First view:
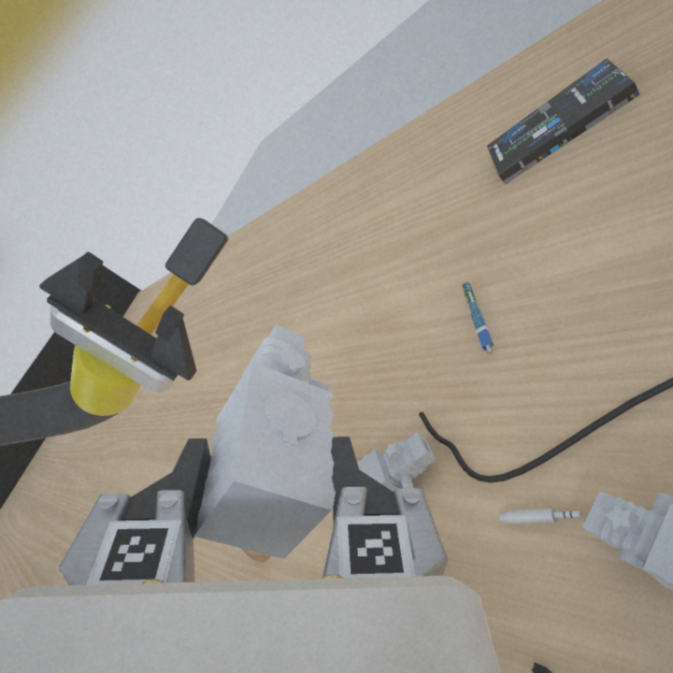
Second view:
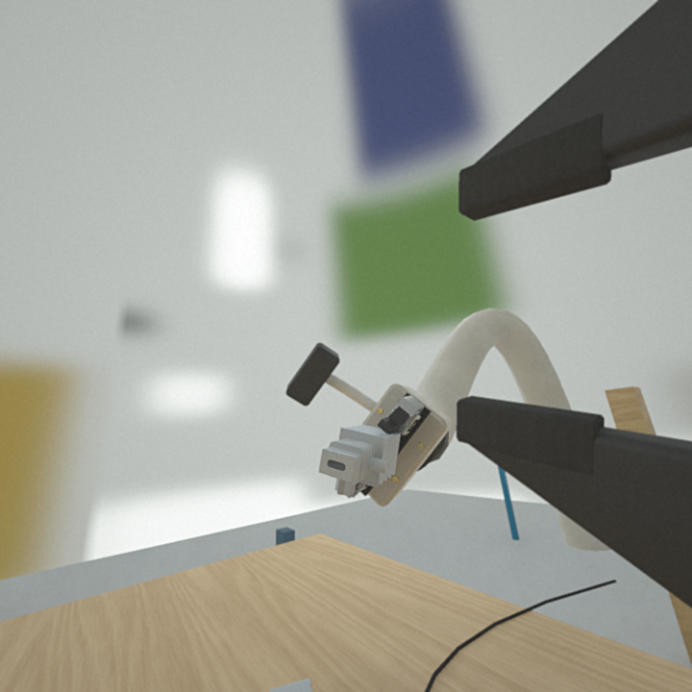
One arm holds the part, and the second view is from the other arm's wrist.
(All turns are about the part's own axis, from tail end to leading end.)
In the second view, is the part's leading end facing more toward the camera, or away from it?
toward
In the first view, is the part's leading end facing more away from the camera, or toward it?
away
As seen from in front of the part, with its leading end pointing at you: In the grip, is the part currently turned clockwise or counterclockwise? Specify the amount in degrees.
29° counterclockwise
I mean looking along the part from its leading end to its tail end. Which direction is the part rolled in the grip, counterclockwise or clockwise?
counterclockwise
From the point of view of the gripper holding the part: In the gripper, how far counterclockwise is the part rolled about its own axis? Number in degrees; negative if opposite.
-29
